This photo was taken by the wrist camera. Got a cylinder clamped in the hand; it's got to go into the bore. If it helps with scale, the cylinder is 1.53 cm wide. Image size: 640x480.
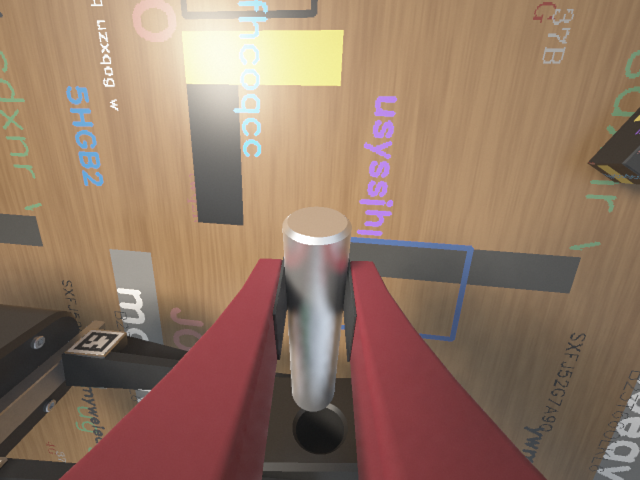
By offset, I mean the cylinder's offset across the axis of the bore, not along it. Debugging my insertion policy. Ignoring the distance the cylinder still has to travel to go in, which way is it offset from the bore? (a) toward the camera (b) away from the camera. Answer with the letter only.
b
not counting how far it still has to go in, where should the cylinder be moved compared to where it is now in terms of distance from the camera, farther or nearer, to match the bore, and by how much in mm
nearer, 0.6 mm
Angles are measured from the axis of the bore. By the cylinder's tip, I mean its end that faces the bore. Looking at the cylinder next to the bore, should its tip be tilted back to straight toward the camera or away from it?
Its tip should be tilted back toward the camera.
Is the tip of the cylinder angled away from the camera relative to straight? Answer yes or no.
yes
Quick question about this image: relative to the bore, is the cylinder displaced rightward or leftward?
It's displaced leftward.
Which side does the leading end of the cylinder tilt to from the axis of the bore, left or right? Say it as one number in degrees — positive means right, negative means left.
-1
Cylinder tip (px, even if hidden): (313, 390)
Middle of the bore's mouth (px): (320, 425)
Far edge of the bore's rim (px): (320, 404)
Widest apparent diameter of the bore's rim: 49 px
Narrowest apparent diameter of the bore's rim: 46 px
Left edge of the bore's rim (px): (295, 425)
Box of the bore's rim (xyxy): [295, 404, 344, 450]
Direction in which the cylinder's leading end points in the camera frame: [-0.03, 0.82, 0.57]
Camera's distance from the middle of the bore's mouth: 12.7 cm
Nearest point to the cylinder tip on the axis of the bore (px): (321, 392)
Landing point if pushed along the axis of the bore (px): (312, 423)
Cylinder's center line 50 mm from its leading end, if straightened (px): (315, 263)
